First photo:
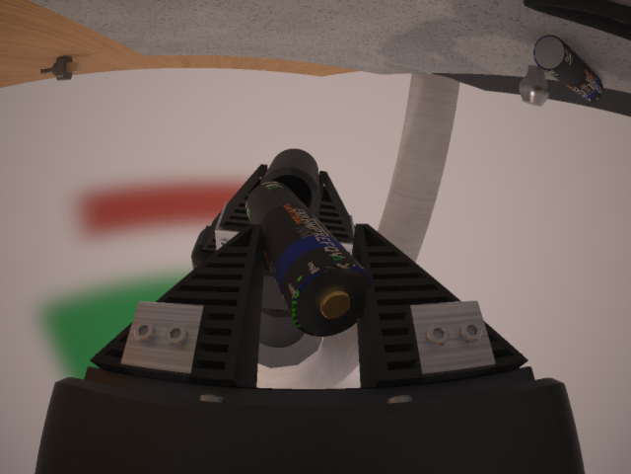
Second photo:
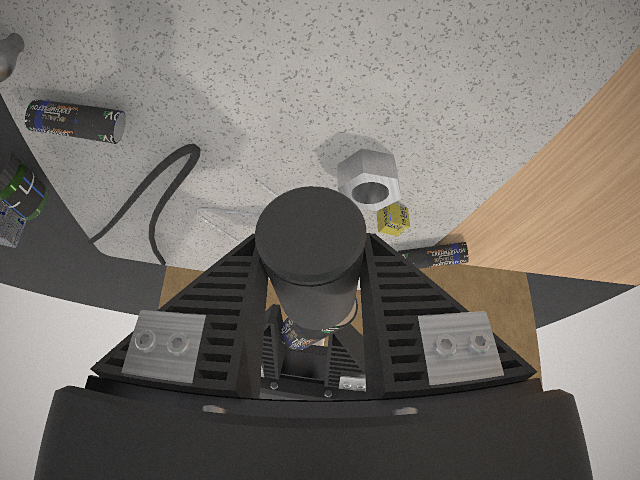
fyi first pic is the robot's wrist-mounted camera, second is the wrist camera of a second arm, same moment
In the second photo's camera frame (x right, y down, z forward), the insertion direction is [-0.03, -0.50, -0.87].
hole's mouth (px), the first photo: (288, 198)

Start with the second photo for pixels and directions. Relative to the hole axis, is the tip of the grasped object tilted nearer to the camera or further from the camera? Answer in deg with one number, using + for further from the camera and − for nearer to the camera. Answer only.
-3.8
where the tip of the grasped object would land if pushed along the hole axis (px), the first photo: (274, 196)
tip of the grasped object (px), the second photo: (334, 303)
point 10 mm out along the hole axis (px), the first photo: (286, 206)
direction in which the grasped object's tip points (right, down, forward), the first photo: [-0.33, -0.41, 0.85]

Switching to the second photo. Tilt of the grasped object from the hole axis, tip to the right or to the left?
right

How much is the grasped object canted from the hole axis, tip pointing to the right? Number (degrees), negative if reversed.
18.6
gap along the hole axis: 12.3 mm
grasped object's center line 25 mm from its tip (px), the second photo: (317, 317)
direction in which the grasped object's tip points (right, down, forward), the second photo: [0.29, -0.43, -0.85]

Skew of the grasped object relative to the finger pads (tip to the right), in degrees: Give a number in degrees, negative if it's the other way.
19.0
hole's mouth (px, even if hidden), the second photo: (317, 293)
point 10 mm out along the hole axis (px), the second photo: (318, 302)
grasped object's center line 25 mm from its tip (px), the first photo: (285, 228)
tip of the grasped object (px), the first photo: (270, 205)

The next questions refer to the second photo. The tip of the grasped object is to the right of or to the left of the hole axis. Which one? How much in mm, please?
6.6 mm right

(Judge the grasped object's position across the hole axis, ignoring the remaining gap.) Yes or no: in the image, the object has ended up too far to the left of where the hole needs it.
No
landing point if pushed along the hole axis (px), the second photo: (335, 293)
